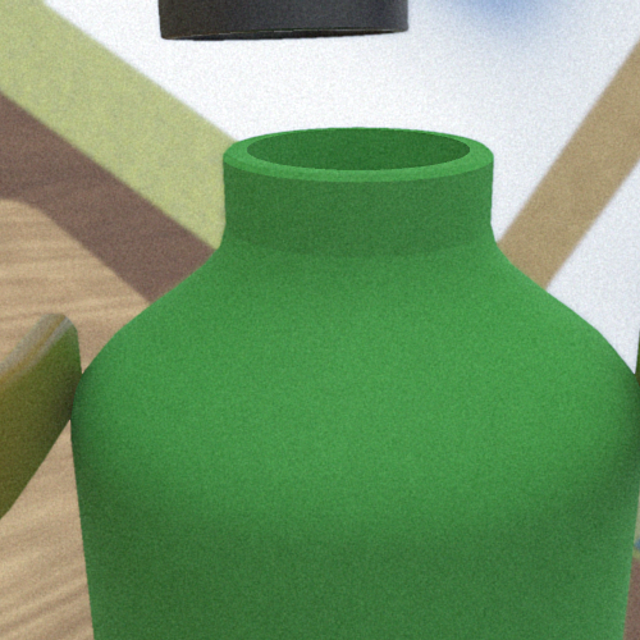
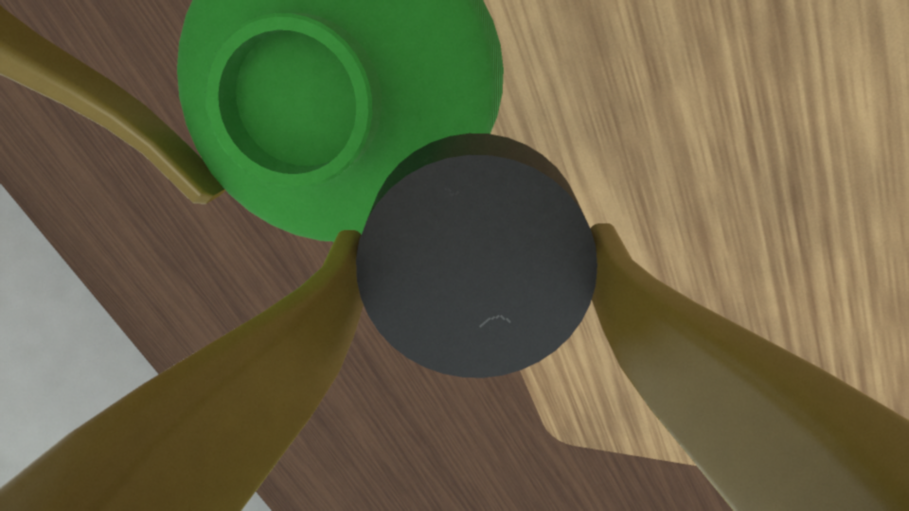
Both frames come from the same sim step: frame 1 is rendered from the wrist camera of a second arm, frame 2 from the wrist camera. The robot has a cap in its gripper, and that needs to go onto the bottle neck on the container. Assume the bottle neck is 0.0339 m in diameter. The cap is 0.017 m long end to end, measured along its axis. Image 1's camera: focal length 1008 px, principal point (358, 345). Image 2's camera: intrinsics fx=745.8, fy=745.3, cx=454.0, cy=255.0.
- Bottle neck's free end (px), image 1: (358, 147)
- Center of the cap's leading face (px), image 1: (285, 36)
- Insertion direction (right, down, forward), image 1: [0.00, 0.93, 0.37]
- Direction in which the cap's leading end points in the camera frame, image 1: [0.03, 0.97, 0.26]
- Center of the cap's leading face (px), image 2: (475, 238)
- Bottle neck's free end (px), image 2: (286, 104)
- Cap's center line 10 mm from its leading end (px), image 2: (475, 258)
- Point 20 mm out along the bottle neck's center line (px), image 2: (247, 117)
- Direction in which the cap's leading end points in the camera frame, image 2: [0.02, -0.36, 0.93]
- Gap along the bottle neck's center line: 10 mm
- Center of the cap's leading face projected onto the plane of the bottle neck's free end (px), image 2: (480, 224)
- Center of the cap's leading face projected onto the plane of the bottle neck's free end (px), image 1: (287, 99)
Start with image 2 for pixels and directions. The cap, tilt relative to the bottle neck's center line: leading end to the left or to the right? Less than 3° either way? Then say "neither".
Left
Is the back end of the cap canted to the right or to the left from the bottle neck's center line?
Right
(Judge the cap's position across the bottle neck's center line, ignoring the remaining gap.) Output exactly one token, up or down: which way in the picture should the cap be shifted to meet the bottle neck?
up
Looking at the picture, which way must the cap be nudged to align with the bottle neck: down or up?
Up
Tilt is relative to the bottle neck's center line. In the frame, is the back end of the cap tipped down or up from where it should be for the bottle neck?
down
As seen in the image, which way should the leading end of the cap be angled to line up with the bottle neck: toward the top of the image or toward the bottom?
bottom
